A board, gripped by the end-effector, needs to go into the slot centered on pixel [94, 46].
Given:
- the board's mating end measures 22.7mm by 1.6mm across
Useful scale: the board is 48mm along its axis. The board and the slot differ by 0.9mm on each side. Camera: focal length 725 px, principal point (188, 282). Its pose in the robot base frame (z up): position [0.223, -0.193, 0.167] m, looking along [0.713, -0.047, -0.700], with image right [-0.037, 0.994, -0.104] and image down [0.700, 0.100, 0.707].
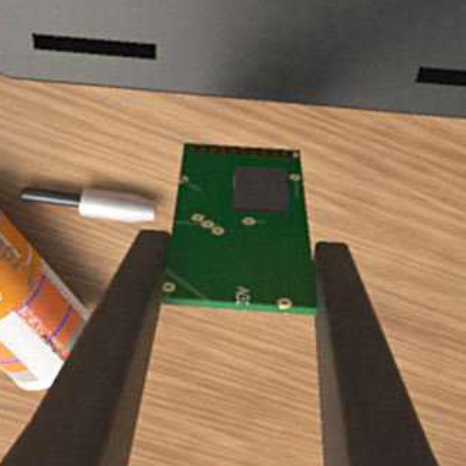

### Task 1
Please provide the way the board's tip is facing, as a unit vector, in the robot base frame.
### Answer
[0.11, -0.04, -0.99]

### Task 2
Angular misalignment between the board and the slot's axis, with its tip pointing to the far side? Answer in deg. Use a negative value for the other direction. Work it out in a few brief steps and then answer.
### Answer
Tip at (241, 149)
30 mm back along its center line: (240, 237)
If it were straight, that would be at (231, 252)
The difference has a component of 16.1 px to the near side
At about 4.54 px/mm, that's 16.1 / 4.54 = 3.5 mm
Its tail end leans asin(3.5 / 30) = 7° that way, so its tip points to the far side
Answer: 7

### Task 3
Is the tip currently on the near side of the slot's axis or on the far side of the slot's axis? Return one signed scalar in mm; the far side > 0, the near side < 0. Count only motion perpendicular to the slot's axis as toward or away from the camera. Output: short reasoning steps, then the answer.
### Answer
Tip at (241, 149), slot at (94, 46)
Gap along the axis ≈ 10.8 mm
Pushed straight in, it lands at (244, 119)
Its miss has a component of 32.6 px to the far side
Scale that way ≈ 4.4 px/mm
Offset = 32.6 / 4.4 = 7.4 mm
Answer: 7.4

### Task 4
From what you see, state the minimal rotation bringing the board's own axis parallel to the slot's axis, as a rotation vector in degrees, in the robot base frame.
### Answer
[2, 7, 0]

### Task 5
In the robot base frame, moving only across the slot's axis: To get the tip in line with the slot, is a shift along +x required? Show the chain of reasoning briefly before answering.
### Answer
Move right ≈ -32.6 mm, along [0.19, 0.98, 0.00]
Move to the far side ≈ -7.4 mm, along [0.98, -0.19, 0.00]
x: -32.6 × 0.19 + -7.4 × 0.98 = -13.4 mm
Answer: no

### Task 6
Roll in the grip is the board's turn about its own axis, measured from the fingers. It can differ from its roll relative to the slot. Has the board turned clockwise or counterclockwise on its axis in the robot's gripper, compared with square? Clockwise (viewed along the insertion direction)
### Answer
clockwise

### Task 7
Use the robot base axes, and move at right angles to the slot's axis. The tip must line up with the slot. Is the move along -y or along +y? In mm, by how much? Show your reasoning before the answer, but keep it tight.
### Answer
Move right ≈ -32.6 mm, along [0.19, 0.98, 0.00]
Move to the far side ≈ -7.4 mm, along [0.98, -0.19, 0.00]
y: -32.6 × 0.98 + -7.4 × -0.19 = -30.5 mm
Answer: 30.5 mm -y

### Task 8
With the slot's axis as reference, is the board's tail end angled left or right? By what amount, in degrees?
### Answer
1° right

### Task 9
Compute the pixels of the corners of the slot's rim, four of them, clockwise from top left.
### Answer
(31, 33), (156, 43), (156, 60), (33, 49)

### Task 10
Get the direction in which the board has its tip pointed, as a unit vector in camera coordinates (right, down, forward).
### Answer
[0.06, -0.63, 0.78]

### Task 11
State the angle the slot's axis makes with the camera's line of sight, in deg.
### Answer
30

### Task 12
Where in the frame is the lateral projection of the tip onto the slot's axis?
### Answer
(83, 74)
